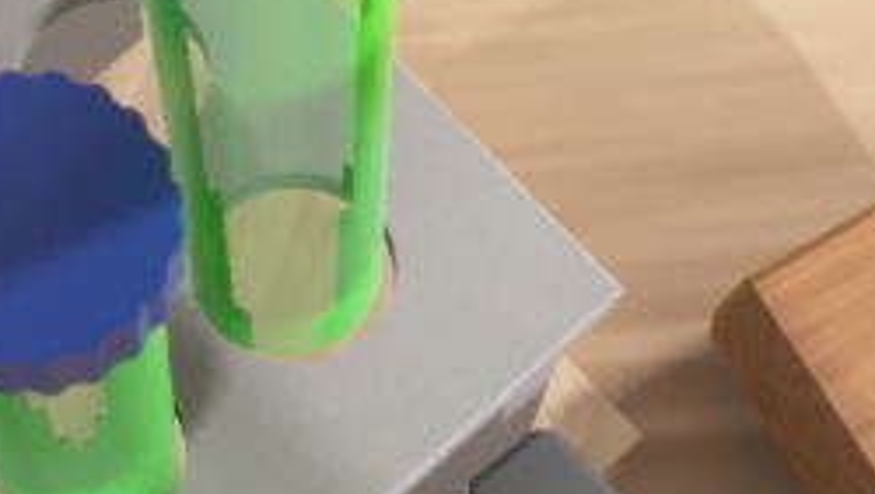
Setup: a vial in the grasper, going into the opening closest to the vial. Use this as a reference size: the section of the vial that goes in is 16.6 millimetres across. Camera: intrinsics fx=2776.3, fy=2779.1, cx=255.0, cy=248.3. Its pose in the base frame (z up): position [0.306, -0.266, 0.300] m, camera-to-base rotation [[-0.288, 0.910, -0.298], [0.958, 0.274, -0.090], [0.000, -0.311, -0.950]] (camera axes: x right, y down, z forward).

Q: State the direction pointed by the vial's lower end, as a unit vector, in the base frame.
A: [-0.01, 0.02, -1.00]

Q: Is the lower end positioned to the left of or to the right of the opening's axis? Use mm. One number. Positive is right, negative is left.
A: -1

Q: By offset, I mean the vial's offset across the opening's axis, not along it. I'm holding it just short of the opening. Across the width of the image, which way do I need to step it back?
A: To the right.

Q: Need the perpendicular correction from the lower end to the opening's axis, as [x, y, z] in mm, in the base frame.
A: [-2.8, 0.3, 0.0]

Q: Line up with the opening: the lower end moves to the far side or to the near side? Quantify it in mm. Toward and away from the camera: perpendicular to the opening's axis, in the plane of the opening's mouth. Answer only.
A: Far side, 3 mm

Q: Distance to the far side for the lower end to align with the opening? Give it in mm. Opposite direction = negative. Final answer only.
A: 3

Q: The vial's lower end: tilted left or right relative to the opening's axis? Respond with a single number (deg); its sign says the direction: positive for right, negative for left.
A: 1

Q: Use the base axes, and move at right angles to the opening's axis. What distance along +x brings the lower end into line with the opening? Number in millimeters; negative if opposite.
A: -3

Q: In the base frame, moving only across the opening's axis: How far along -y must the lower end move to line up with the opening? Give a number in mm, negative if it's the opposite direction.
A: 0

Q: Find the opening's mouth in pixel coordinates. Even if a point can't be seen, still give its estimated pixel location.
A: (296,266)

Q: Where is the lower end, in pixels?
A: (285,267)

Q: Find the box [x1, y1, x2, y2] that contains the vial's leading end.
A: [199, 186, 370, 350]

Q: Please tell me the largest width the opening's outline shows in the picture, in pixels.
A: 201 px

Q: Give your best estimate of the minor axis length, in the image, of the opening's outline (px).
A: 190 px

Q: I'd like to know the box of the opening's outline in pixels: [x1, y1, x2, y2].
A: [196, 172, 396, 363]

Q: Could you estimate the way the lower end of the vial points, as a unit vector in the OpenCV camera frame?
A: [0.03, 0.30, 0.95]

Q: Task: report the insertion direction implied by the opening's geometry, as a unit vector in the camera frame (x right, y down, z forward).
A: [0.00, 0.31, 0.95]

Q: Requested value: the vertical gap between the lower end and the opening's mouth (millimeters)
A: 8 mm

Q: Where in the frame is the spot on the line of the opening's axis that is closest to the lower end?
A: (297,239)

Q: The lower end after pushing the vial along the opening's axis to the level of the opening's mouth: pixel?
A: (284,294)

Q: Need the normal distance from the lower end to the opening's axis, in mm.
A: 3 mm
